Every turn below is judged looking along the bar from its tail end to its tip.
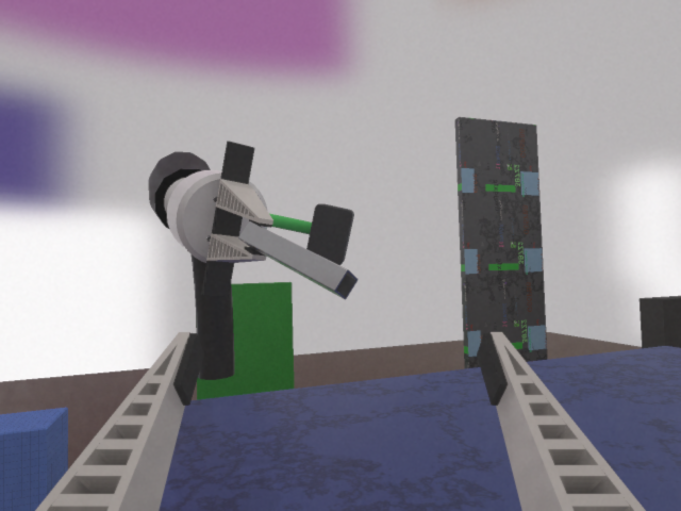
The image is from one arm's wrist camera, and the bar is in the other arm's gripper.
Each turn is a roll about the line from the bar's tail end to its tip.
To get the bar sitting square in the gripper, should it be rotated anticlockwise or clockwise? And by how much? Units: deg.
Clockwise, 27°
